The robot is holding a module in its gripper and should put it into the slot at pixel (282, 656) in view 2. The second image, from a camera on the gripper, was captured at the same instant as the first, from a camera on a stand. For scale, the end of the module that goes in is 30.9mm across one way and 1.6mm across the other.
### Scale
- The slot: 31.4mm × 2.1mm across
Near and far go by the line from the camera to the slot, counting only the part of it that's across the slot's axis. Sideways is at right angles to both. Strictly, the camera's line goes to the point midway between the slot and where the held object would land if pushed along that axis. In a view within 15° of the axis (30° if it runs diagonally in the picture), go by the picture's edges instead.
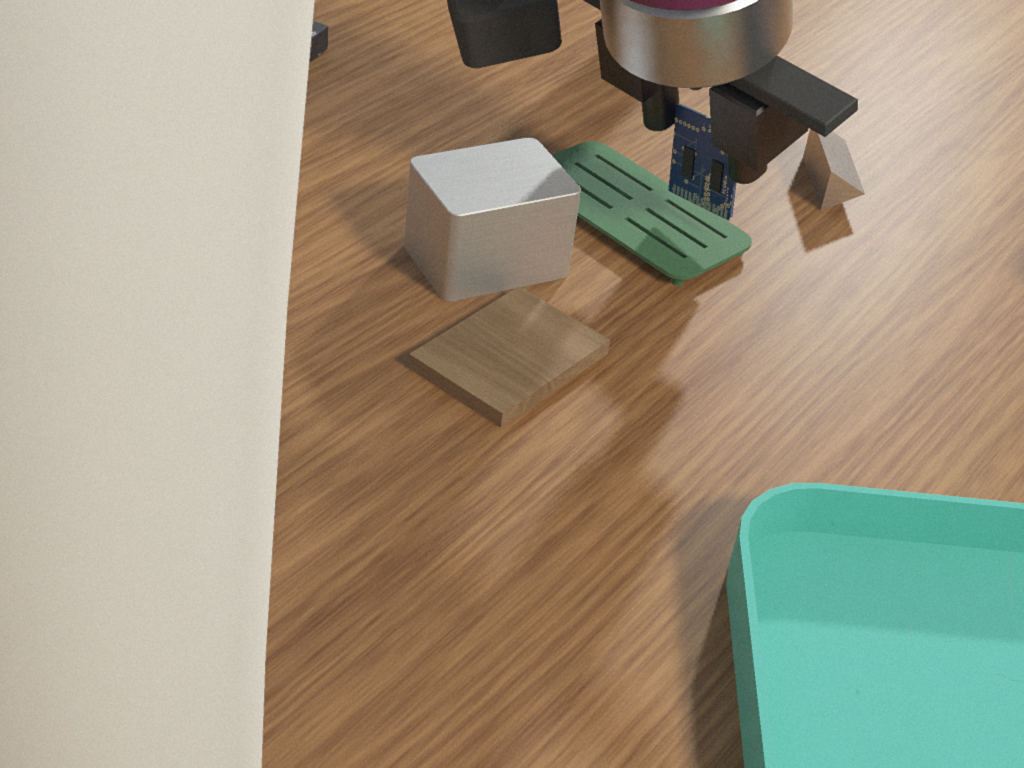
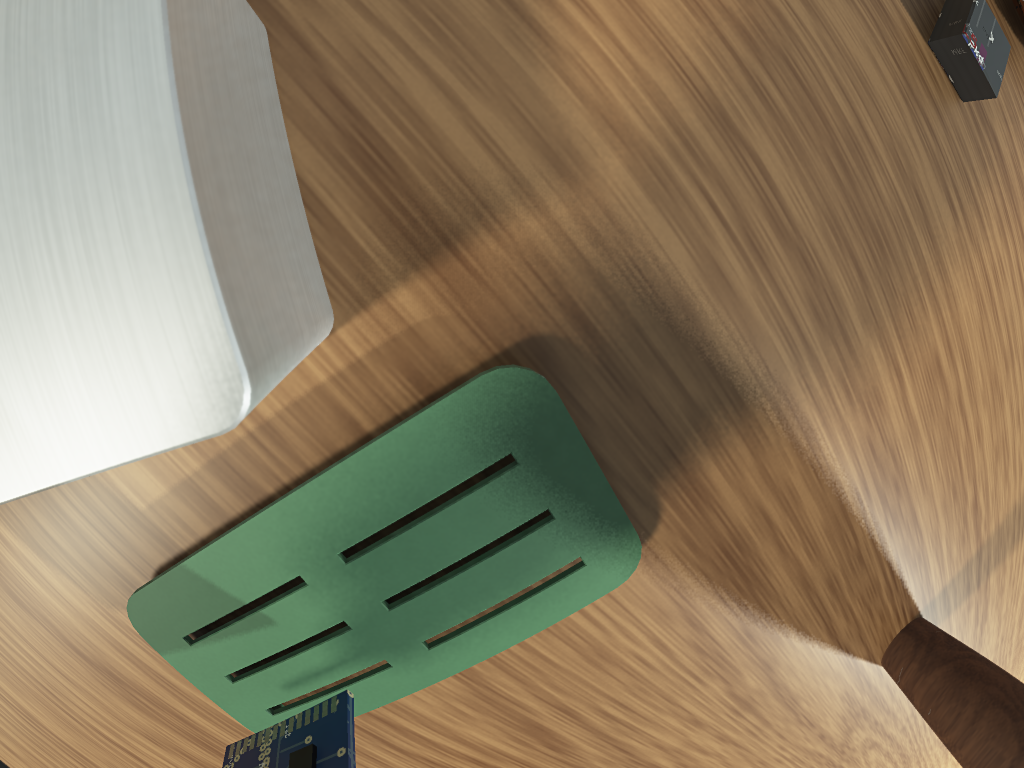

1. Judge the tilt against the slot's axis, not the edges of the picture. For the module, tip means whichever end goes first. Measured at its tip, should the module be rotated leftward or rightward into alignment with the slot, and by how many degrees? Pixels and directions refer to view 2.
Rightward, 3°
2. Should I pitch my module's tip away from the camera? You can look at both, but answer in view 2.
No.
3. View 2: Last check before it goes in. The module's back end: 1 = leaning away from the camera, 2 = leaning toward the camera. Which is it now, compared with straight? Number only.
2
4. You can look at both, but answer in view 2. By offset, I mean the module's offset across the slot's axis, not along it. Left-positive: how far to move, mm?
3.1 mm
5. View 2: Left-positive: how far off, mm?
-3.1 mm
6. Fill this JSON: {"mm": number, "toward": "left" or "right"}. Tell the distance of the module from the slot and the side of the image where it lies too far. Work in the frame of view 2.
{"mm": 3.1, "toward": "right"}
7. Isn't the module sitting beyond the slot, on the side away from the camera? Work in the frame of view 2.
Yes
